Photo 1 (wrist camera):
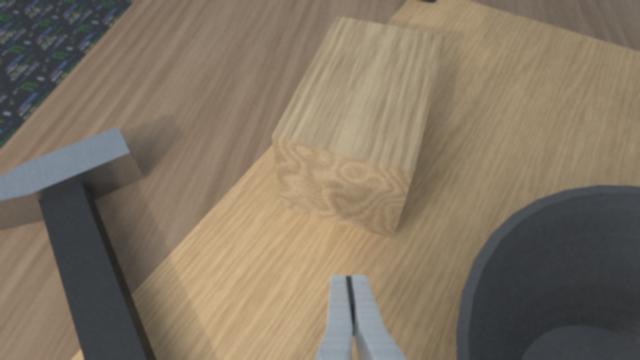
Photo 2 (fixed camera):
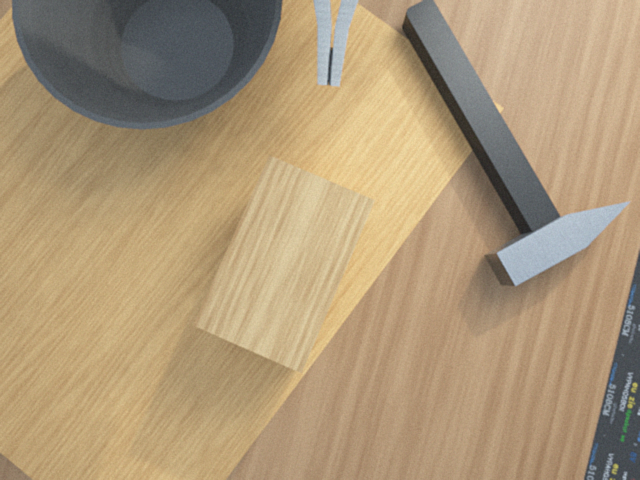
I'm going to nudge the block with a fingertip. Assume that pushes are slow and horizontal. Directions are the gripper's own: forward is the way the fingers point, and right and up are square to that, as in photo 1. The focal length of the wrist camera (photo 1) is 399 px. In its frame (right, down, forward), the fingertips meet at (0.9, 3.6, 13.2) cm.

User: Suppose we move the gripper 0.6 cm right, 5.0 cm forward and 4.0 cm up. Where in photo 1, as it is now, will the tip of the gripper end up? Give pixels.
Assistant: (355, 145)

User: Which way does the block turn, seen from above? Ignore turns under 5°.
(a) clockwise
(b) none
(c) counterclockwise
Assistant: b

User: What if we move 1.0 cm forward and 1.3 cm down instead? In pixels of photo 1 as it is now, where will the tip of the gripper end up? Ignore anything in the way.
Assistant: (345, 306)

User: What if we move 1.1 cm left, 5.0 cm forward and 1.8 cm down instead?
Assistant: (314, 268)

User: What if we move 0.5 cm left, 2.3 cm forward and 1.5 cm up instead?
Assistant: (332, 222)

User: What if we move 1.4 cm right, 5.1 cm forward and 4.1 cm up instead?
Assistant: (374, 142)

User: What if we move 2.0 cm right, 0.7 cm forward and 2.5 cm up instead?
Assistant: (409, 211)

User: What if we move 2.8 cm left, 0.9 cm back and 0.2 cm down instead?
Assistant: (258, 310)

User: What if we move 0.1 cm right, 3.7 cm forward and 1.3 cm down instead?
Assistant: (343, 272)
